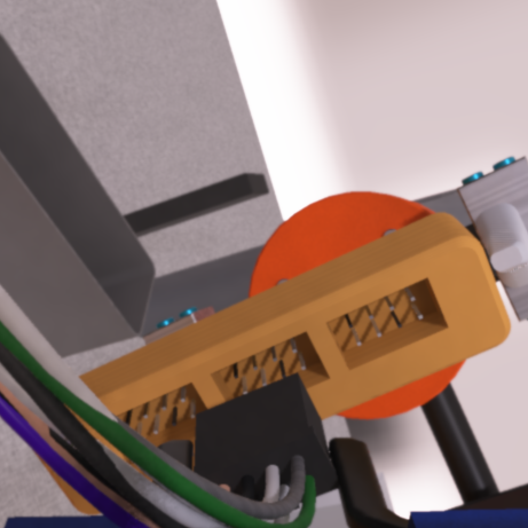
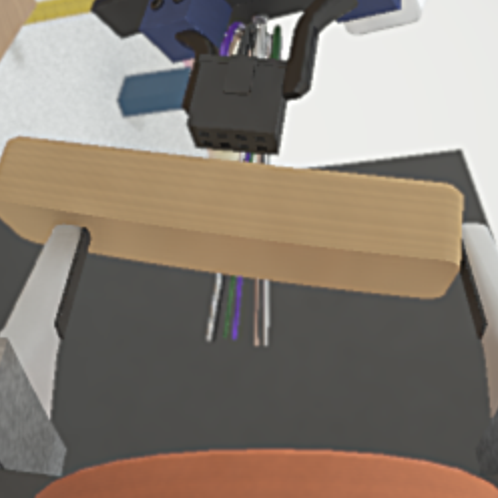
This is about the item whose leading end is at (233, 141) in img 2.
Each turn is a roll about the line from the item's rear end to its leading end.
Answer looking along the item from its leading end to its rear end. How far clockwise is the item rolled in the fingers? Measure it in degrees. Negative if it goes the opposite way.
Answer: 25

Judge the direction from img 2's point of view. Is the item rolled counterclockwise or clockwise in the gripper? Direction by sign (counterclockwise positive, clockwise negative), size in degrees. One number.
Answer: -25

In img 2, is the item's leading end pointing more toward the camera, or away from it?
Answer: Toward

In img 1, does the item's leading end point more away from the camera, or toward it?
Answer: Away

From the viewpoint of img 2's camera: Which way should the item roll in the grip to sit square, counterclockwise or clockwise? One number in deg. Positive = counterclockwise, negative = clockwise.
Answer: 25
